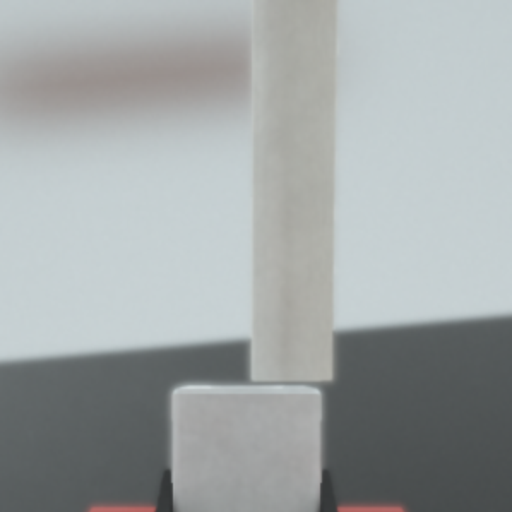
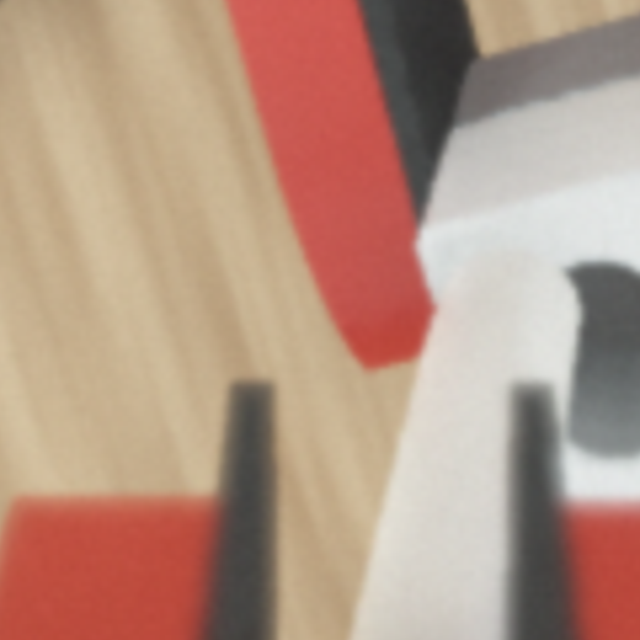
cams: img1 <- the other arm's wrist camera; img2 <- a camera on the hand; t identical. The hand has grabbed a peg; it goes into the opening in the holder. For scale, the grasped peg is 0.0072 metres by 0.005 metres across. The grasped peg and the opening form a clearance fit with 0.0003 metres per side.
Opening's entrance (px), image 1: (246, 386)
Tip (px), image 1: (292, 381)
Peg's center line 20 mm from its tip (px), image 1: (294, 96)
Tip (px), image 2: (500, 341)
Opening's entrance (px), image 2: (607, 363)
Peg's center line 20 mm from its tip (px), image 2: (458, 555)
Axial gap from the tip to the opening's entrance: 0.5 mm
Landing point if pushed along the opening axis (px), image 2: (501, 337)
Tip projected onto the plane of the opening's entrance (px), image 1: (292, 387)
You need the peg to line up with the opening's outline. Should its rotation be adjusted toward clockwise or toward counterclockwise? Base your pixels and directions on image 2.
It should be adjusted toward counterclockwise.
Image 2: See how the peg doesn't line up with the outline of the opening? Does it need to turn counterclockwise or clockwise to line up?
counterclockwise
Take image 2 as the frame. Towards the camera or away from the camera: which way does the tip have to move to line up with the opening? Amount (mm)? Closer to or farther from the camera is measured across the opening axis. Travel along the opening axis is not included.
Away, 0.4 mm
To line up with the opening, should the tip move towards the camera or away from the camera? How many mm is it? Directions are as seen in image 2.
Away, 0.4 mm
